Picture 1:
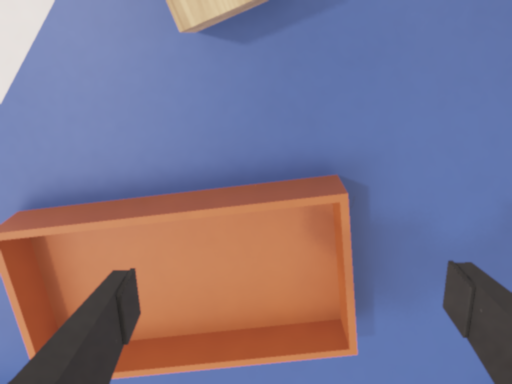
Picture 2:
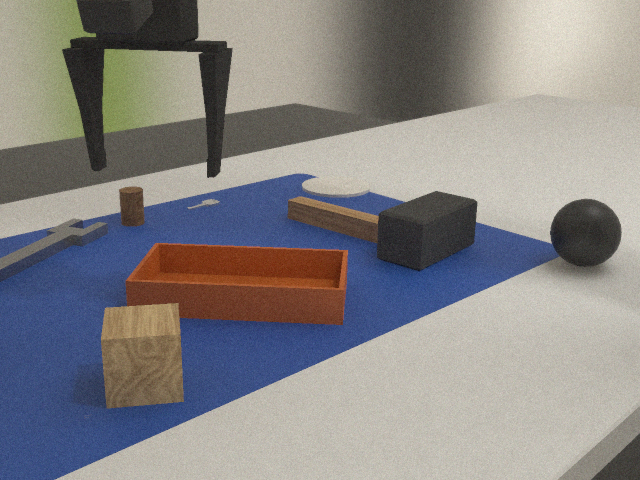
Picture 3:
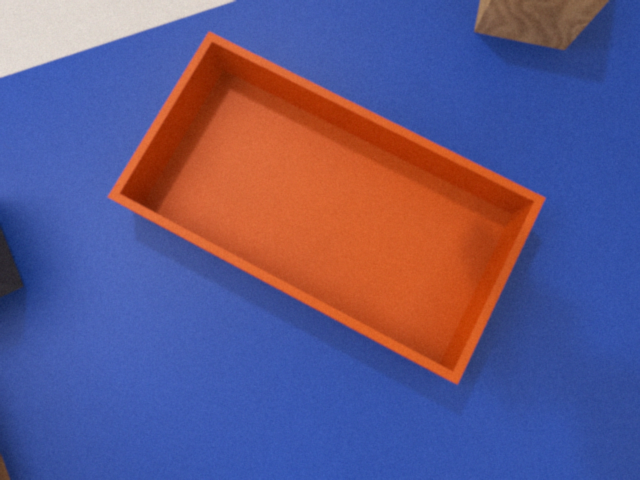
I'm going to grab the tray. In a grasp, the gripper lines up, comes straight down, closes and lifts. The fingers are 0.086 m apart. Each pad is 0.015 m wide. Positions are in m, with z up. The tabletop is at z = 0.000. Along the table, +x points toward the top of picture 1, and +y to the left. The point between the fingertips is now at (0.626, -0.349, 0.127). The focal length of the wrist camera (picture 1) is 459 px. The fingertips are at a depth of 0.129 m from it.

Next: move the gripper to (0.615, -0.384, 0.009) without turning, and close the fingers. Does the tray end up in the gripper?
No.

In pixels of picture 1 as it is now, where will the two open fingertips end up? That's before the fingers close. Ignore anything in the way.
(260, 191) and (422, 187)
